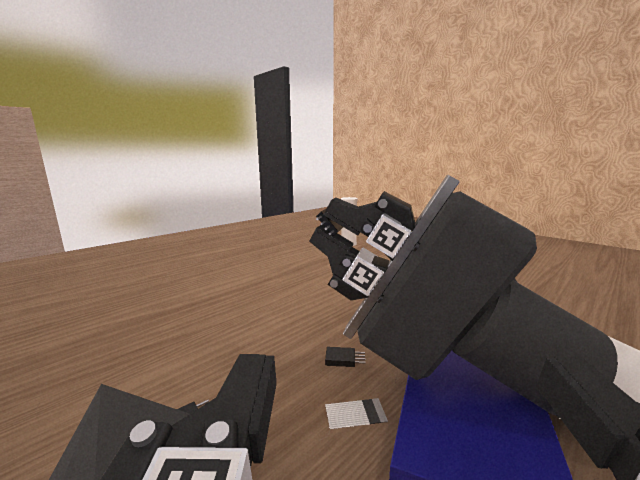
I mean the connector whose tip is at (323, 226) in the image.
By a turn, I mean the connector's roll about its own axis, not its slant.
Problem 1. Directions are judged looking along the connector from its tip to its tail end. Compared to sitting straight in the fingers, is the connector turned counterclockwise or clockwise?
clockwise

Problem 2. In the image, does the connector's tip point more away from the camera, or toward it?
toward
